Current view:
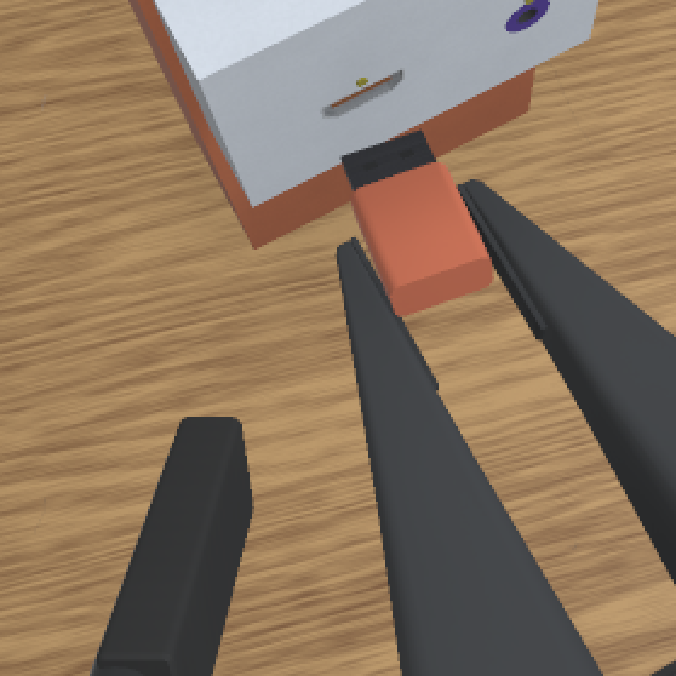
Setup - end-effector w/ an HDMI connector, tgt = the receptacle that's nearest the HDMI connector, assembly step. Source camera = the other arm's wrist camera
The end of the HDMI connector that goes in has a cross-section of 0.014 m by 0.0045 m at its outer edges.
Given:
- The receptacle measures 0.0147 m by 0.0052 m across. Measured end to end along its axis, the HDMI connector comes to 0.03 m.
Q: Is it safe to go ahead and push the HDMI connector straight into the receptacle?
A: Not yet. Tilt the HDMI connector's back end 5° right and 20° away from the camera, pivoting on its tip. Shift the HDMI connector 2 mm right and 1 mm away from the camera. Then push it straight in.
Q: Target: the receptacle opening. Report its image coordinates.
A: (363, 96)
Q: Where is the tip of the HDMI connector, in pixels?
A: (382, 151)
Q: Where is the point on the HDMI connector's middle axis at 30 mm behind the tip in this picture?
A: (442, 287)
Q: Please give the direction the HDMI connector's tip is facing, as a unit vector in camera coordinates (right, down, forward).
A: [-0.34, -0.75, 0.56]
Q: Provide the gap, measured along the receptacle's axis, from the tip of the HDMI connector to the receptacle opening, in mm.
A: 11 mm
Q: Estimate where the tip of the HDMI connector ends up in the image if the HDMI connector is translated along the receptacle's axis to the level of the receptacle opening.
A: (352, 99)
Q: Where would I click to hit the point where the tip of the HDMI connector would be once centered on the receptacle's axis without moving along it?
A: (393, 147)
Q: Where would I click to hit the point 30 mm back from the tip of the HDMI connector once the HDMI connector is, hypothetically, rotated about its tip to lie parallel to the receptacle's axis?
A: (471, 304)
